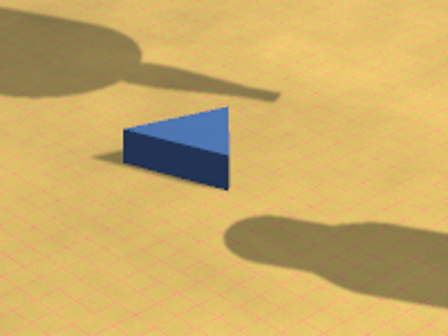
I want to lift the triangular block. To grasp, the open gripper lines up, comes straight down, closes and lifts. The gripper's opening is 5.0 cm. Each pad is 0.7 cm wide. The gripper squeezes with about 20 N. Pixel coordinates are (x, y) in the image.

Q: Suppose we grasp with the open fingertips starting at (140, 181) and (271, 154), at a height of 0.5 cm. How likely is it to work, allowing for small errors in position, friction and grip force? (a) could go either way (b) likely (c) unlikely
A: a
